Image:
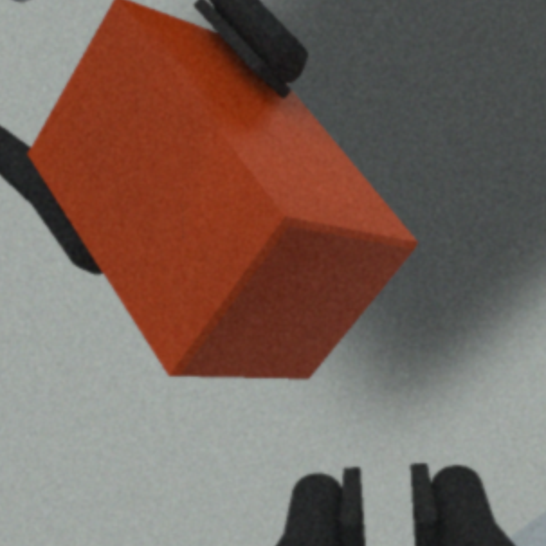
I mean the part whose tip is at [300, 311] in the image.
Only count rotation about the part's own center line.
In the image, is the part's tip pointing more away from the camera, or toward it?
toward
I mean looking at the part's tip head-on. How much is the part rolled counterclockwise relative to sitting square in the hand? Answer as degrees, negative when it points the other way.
17
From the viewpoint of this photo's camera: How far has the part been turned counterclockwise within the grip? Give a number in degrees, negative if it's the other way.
17
